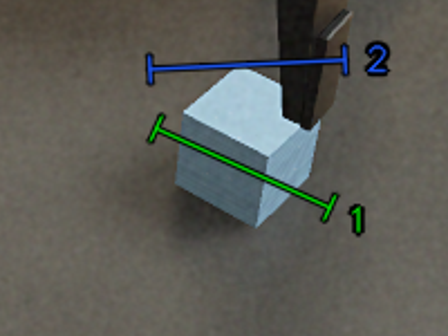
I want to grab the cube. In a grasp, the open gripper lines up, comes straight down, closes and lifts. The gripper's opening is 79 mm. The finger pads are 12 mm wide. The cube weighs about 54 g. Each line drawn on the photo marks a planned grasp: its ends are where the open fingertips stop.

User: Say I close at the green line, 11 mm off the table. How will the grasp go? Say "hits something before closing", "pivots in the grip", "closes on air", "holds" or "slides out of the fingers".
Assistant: holds
